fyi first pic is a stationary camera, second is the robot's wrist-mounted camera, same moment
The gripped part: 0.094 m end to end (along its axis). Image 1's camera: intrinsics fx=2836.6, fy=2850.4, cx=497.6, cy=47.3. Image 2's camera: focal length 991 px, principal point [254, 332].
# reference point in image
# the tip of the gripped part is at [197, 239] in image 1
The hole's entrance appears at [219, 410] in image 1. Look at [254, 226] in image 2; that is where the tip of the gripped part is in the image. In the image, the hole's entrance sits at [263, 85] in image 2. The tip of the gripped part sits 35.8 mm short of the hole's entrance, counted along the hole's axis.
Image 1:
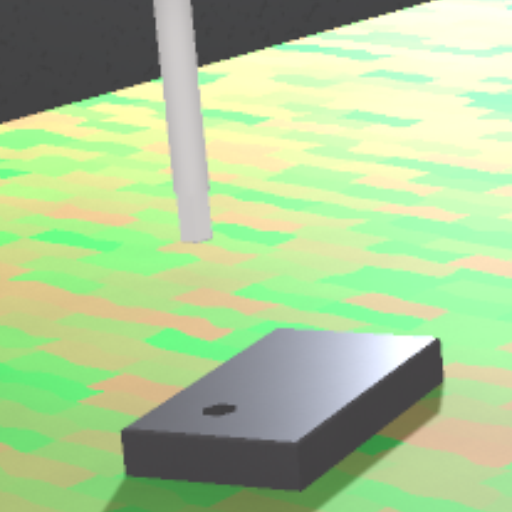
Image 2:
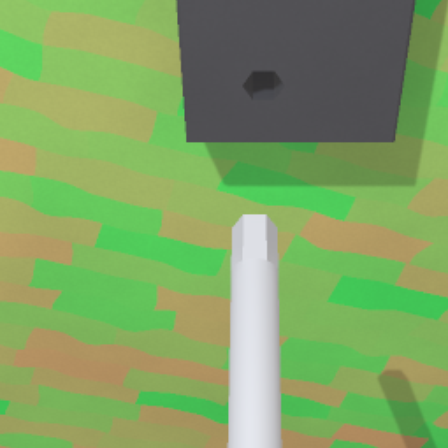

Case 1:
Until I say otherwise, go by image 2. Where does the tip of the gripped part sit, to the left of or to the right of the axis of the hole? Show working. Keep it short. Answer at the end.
Tip at [254, 226], hole at [263, 85]
Gap along the axis ≈ 35.8 mm
Pushed straight in, it lands at [254, 81]
Its miss has a component of 8.8 px to the left
Scale that way ≈ 5.49 px/mm
Offset = 8.8 / 5.49 = 1.6 mm
Answer: Left
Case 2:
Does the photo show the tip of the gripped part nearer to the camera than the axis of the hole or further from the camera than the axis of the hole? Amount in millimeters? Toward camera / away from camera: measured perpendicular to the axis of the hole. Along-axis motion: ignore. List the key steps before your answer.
Image 2: tip at [254, 226], hole at [263, 85]
Image 1: tip at [197, 239], hole at [219, 410]
Let g be the gap along the axis, d the offset away from image 2's camera, and s the offset to the right in image 2
s ≈ -1.6 mm
In image 2 it looks 21.8 mm out along the axis: 0.63 g + 0.78 d + 0.01 s = 21.8
In image 1 it looks 34.5 mm out along the axis: 0.95 g - 0.27 d - 0.17 s = 34.5
Solving: g = 35.8 mm, d = -0.9 mm
Answer: Nearer, 0.9 mm
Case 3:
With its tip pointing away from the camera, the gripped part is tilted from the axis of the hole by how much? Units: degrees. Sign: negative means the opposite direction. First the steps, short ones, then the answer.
If it were straight, the gripped part would be seen about 47° from end-on
It's seen about 47° from end-on
Its back end leans 47 - 47 = 0°
Answer: 0
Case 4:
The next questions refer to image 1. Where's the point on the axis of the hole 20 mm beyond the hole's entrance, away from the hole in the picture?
[209, 316]
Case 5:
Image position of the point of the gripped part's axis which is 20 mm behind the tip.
[186, 142]
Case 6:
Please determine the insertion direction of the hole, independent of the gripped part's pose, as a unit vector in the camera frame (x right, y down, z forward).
[0.08, 0.97, 0.21]
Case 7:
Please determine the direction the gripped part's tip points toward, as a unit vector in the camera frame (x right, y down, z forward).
[0.08, 0.97, 0.21]
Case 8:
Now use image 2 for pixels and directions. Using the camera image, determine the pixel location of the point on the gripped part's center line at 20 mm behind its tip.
[254, 325]
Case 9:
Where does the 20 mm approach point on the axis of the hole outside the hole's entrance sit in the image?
[264, 162]
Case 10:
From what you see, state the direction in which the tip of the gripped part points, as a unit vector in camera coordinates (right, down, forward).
[0.00, -0.80, 0.60]
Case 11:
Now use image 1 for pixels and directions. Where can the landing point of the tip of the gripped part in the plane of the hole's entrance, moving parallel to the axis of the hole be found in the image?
[214, 407]
